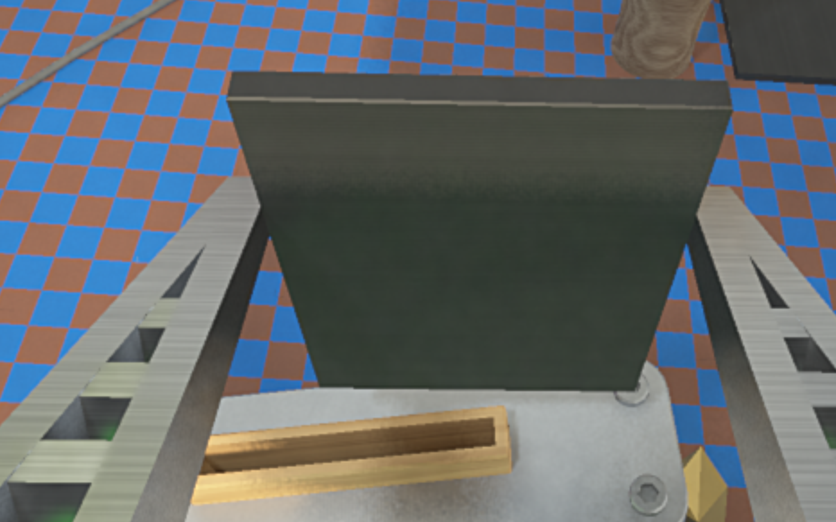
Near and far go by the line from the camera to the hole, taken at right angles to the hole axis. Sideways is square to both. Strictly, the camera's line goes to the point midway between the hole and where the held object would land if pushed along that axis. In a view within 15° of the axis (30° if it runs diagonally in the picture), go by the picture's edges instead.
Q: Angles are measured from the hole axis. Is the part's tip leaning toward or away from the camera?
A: It's leaning away from the camera.
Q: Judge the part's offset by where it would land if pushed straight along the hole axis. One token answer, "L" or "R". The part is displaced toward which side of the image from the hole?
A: R
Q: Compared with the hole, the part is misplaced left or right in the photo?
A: Right
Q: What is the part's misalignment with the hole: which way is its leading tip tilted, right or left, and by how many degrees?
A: Left, 4 degrees
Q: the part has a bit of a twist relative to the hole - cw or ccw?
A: cw
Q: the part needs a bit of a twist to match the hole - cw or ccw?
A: ccw
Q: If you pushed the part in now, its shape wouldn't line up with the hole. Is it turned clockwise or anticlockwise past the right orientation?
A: It's turned clockwise past it.
